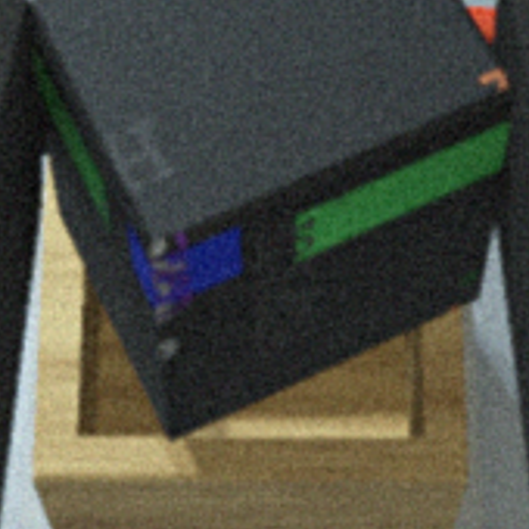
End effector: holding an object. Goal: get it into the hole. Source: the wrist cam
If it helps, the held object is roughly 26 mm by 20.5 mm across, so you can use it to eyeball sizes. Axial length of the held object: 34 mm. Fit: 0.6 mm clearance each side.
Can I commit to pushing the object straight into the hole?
Not yet. Tilt the object's back end 5° toward the camera, pivoting on its lower end. Twist it 26° clockwise, as seen from its back end. Shift the object 1.3 mm left and 0.9 mm toward the camera. Then guide it straight in.

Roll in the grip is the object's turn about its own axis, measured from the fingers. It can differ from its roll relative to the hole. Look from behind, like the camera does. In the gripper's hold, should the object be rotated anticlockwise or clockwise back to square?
It should be rotated clockwise by 26 degrees.

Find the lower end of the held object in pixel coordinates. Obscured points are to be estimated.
(267, 260)

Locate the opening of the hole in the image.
(251, 303)

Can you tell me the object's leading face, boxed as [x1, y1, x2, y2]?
[70, 100, 467, 435]

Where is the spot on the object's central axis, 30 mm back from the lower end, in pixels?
(267, 72)

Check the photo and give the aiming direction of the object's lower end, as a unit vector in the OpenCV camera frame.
[0.00, 0.51, 0.86]

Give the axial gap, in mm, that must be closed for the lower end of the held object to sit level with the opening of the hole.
7.7 mm

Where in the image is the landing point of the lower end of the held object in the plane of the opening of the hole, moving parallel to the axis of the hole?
(267, 292)

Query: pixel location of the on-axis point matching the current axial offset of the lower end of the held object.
(250, 272)

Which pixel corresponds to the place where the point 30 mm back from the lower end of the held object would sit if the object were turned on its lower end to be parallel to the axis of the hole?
(266, 105)
